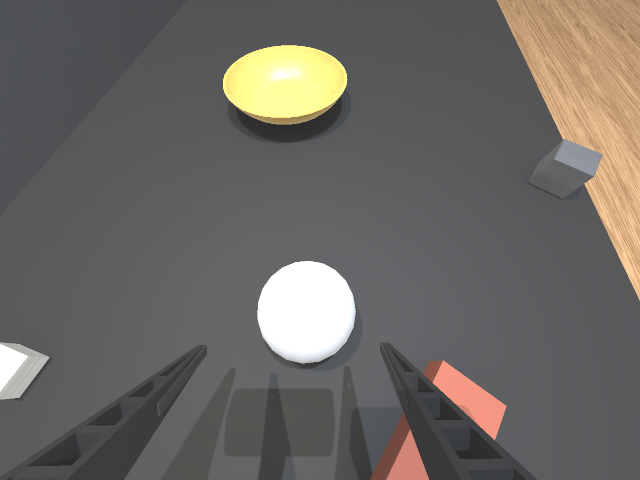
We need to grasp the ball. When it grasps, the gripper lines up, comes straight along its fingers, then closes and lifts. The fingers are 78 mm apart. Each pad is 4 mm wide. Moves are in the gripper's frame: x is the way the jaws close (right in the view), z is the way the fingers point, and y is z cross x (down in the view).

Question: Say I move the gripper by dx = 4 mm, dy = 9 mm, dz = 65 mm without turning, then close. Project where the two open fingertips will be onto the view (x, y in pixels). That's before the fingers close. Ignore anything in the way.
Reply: [254, 309] and [363, 307]

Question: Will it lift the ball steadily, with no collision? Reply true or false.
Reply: true
